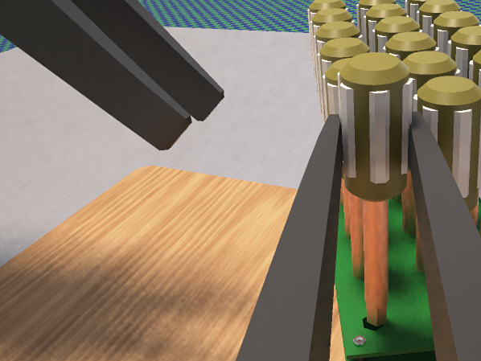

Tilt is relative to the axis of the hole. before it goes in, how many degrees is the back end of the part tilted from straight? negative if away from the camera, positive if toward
+4°
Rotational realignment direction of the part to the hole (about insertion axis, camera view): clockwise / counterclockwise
counterclockwise
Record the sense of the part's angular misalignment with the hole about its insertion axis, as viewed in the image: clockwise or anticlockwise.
clockwise
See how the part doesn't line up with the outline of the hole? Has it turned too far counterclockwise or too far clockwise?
clockwise
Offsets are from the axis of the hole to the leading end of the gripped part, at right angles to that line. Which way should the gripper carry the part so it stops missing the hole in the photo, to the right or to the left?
It should carry it to the left.
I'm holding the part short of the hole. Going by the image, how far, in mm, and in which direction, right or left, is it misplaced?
1.4 mm, right
